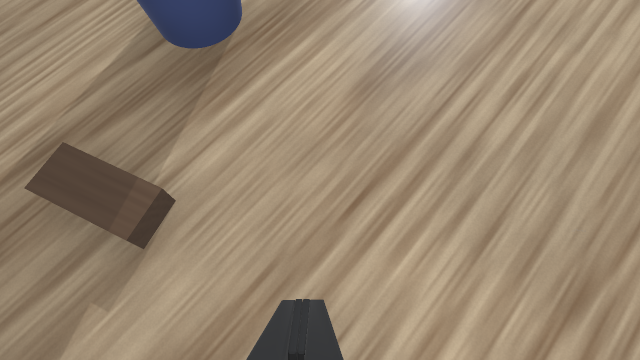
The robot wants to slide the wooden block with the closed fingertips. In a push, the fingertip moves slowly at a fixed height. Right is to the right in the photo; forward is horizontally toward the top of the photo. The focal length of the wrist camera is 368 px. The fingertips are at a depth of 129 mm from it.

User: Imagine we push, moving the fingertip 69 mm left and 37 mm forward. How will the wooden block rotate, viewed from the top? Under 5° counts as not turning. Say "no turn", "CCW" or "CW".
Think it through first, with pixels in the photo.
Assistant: The push goes from [303, 305] to [129, 208].
In the photo, it goes mostly left.
The center of mass is at [102, 194].
The push's line passes through the center of mass.
Pushing left, through the center of mass, slides it with almost no turn.
Answer: no turn
